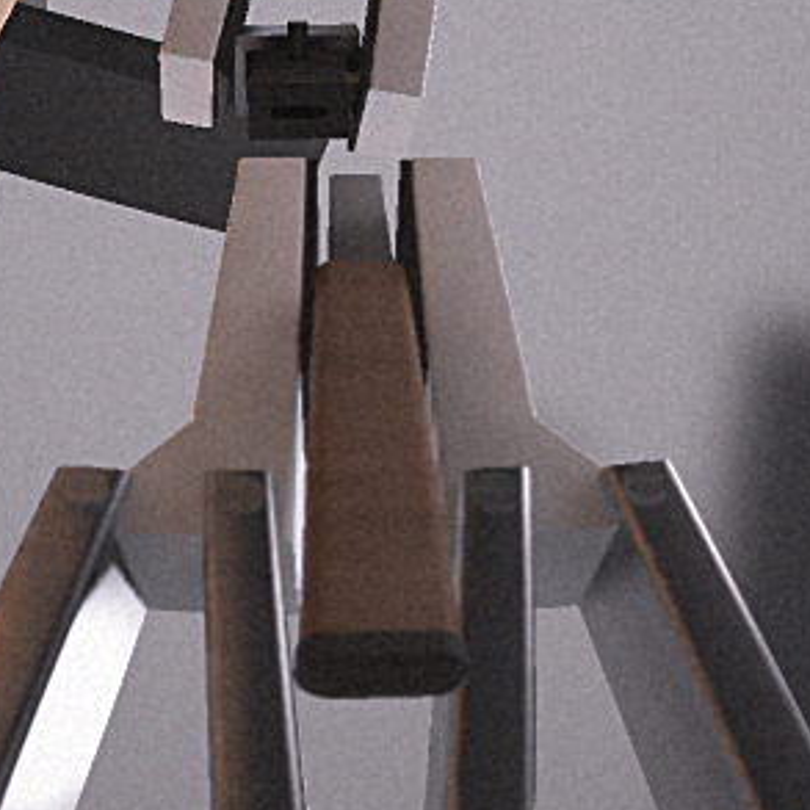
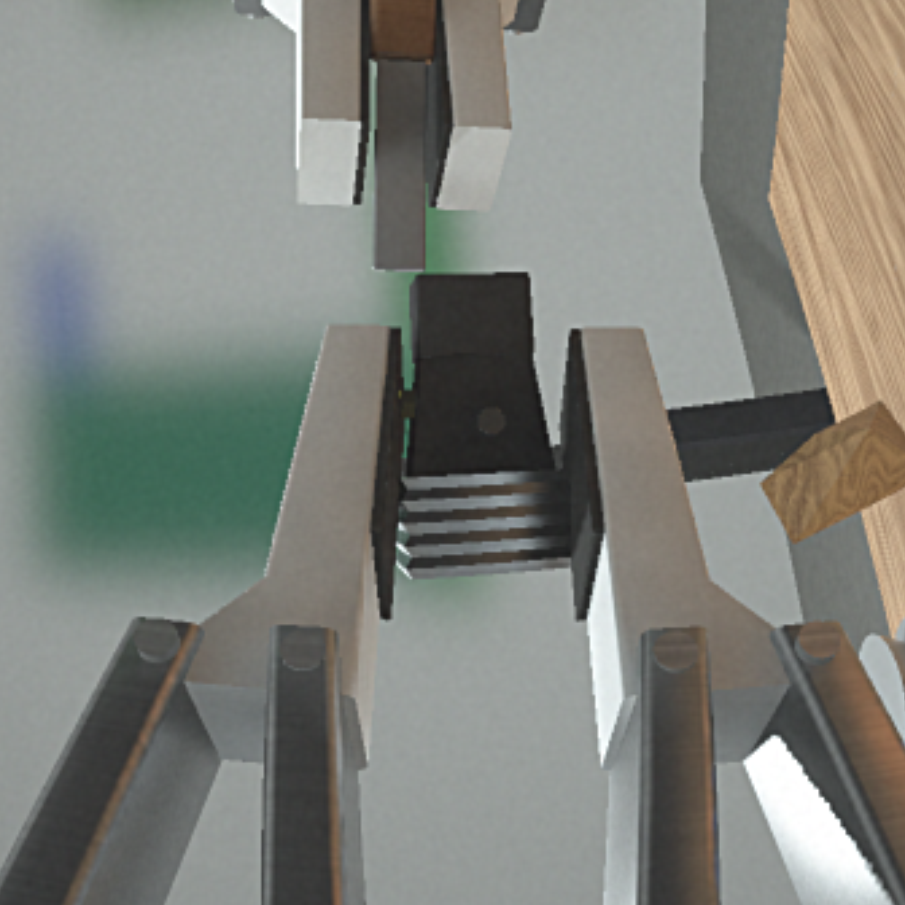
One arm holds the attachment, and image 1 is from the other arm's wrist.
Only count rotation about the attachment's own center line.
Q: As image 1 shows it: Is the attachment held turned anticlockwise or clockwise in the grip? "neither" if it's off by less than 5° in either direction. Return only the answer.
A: anticlockwise
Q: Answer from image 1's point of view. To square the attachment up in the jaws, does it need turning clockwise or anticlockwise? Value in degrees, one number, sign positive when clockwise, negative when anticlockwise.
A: 10
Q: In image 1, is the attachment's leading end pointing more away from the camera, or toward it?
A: toward
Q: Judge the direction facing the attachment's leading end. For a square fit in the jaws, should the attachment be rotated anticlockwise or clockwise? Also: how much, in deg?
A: 10° clockwise
